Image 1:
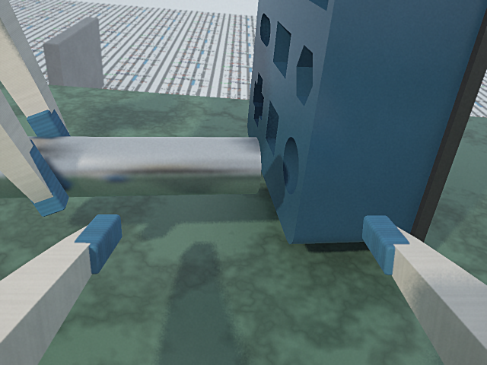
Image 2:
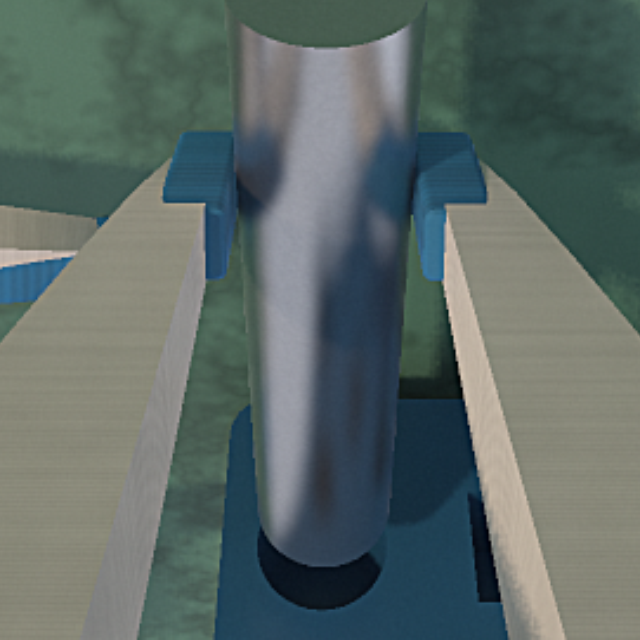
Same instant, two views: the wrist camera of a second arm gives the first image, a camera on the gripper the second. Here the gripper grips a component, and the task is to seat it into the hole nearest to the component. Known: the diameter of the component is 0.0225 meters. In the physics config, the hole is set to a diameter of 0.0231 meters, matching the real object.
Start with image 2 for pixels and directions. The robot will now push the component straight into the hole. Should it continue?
Yes. It's lined up and straight, so push it straight in.
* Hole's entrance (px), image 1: (290, 165)
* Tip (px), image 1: (255, 165)
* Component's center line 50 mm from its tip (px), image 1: (125, 166)
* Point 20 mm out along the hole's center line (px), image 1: (241, 165)
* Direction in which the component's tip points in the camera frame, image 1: [0.99, -0.01, 0.16]
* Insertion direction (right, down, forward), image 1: [0.99, -0.01, 0.17]
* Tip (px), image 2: (323, 502)
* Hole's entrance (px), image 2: (321, 544)
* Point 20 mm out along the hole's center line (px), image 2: (322, 484)
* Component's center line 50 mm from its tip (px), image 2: (324, 315)
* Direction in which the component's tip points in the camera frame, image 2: [-0.01, 0.78, 0.62]
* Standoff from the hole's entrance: 14 mm
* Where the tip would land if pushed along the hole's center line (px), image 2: (323, 544)
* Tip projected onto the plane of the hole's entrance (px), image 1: (290, 165)
